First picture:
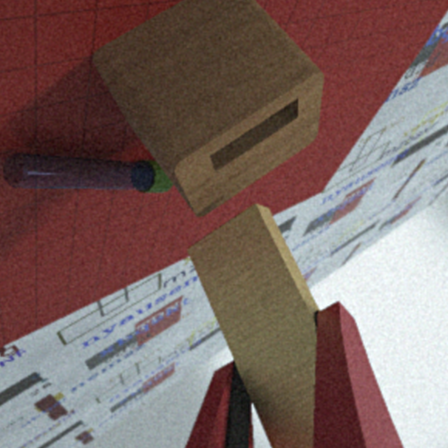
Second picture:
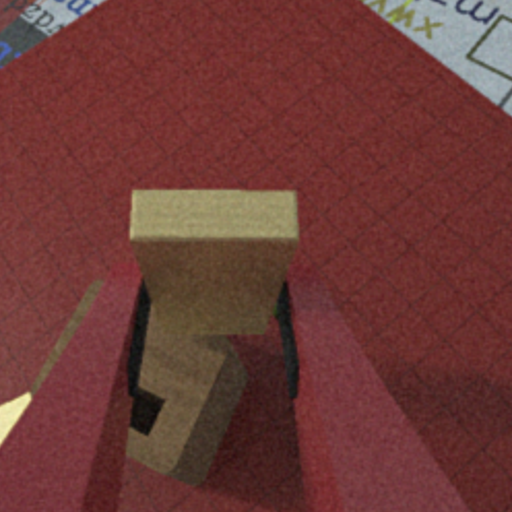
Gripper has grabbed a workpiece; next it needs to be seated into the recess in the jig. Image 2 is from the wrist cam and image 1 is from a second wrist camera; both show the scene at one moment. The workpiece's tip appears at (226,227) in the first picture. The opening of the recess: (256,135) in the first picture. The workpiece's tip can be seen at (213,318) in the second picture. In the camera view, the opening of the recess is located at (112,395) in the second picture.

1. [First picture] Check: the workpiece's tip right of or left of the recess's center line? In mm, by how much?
Left, 22.3 mm

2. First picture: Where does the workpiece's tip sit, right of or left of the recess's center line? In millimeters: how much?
Left, 22.3 mm

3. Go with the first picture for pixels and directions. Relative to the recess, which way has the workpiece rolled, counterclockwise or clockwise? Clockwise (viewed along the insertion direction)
Counterclockwise

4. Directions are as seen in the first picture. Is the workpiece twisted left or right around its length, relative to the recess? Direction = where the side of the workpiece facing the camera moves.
Left

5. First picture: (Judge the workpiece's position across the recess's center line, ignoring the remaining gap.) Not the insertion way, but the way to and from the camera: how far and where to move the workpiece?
24.6 mm closer to the camera

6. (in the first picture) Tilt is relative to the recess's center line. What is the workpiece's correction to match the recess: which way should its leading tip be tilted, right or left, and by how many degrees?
Left, 11 degrees

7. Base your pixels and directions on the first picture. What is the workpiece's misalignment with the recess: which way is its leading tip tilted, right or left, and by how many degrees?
Right, 11 degrees

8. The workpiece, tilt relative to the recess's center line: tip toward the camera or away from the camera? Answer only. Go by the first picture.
Away

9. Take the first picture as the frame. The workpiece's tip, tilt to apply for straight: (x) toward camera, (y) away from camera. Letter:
x
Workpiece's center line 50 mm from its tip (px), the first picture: (300,385)
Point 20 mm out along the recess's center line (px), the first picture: (302,191)
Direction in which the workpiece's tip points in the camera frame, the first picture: [-0.44, -0.83, 0.34]
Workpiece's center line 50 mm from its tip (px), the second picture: (214,266)
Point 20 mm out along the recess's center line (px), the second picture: (88,379)
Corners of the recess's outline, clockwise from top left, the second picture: (80,356), (165,400), (147,437), (61,390)
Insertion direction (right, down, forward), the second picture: [0.17, 0.50, 0.85]
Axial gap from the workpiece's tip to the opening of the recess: 6.5 mm
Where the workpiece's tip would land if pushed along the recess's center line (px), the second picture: (217,324)
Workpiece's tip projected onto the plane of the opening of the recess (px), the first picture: (214,211)

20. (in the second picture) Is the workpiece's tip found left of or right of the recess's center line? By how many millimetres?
Right, 28.3 mm
